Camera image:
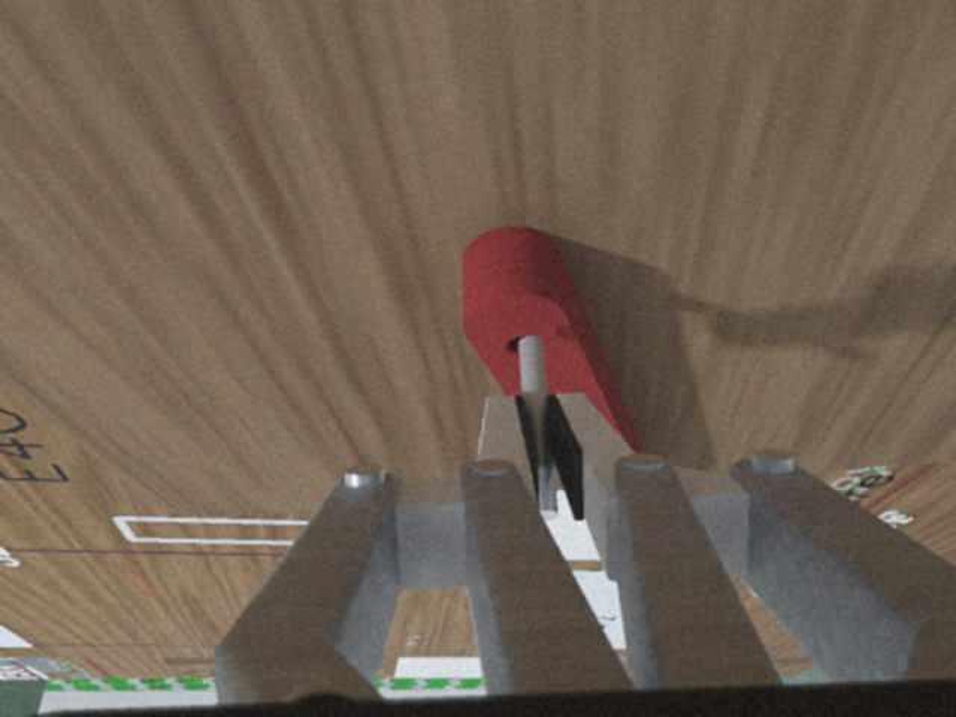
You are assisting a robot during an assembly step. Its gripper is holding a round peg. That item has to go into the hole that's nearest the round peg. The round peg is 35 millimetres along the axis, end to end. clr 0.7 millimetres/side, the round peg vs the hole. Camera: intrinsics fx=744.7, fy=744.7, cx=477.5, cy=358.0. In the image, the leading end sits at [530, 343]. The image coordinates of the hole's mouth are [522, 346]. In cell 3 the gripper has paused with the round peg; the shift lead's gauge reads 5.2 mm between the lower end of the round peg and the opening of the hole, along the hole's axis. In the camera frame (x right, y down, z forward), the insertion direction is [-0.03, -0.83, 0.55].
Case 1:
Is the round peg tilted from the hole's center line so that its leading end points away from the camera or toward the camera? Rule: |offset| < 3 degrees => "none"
none
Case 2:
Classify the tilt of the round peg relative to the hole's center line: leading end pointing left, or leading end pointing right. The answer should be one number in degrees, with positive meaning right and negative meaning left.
0
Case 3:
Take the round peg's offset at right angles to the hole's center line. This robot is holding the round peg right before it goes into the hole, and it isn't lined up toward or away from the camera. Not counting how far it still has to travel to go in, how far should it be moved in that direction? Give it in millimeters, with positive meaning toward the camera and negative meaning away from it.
-9 mm
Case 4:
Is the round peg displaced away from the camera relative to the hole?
No
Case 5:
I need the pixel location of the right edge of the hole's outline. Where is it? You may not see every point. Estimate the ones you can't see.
[536, 345]
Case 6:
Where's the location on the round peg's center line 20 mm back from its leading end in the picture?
[538, 434]
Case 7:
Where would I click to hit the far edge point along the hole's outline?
[523, 354]
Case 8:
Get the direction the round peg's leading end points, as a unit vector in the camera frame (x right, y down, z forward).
[-0.03, -0.83, 0.55]
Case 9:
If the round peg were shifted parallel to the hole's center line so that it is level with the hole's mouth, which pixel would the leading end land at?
[529, 321]
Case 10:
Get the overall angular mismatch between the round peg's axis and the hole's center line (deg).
0
